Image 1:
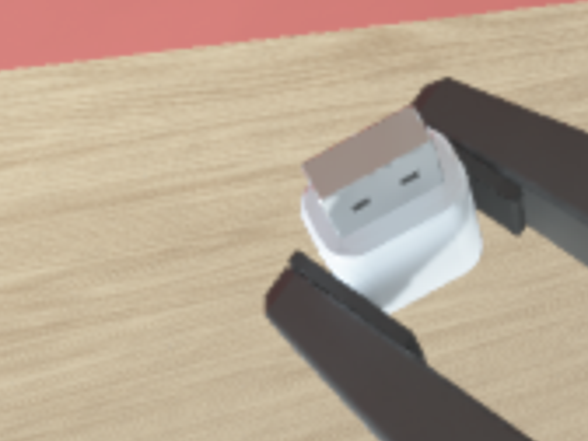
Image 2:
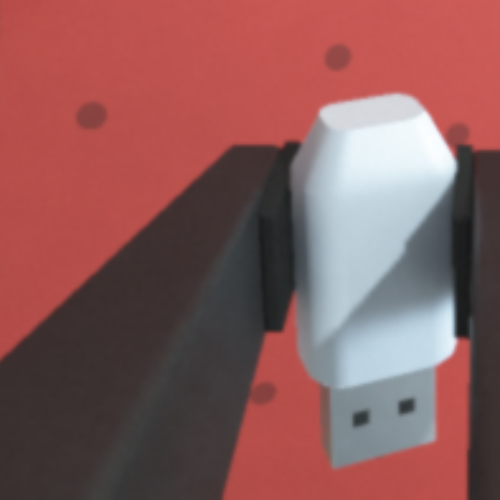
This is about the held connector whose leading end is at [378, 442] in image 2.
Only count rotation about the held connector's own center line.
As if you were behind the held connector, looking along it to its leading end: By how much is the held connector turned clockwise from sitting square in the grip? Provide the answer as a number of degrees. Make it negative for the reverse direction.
-25
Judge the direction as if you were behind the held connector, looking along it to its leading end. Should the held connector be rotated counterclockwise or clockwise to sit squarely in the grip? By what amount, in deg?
25° clockwise
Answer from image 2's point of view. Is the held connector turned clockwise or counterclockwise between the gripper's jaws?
Counterclockwise
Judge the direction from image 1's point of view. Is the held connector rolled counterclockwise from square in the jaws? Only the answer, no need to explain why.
No
